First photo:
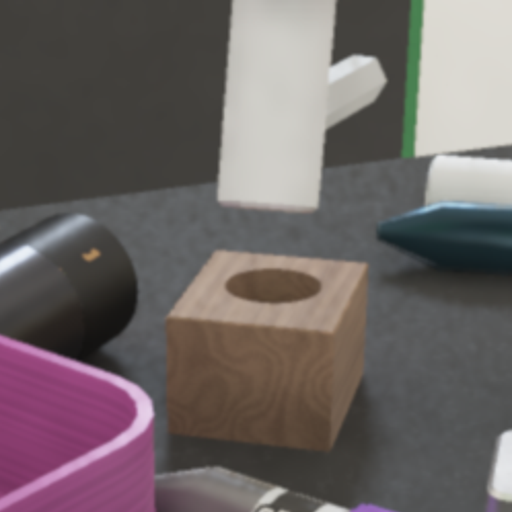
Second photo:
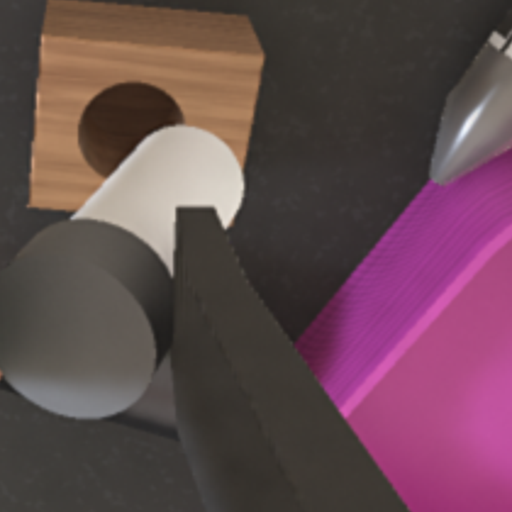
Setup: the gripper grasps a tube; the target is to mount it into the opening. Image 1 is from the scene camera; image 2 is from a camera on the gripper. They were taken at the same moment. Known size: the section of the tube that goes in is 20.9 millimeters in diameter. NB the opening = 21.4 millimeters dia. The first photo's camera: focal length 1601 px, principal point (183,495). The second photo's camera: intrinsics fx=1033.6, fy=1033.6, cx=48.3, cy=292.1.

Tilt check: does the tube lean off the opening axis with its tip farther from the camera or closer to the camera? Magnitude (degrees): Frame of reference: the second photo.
4° farther
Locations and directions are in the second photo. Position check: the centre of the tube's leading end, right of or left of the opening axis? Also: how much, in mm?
9.2 mm right
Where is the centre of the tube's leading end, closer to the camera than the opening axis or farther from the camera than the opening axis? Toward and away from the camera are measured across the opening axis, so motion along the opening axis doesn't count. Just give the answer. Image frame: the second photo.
Farther
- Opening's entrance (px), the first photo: (273,285)
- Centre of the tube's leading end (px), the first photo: (267,209)
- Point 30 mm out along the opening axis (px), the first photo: (276,151)
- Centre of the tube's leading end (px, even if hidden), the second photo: (187,180)
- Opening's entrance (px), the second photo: (131,134)
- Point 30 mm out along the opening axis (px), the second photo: (136,199)
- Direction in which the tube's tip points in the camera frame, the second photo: [0.38, -0.45, 0.81]
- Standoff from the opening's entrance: 20.5 mm
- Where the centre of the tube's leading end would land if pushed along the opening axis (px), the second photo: (179,137)
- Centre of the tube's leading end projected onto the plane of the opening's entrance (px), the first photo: (265,301)
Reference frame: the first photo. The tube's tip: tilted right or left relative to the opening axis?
Left
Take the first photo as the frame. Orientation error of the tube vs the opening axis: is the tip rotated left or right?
Left
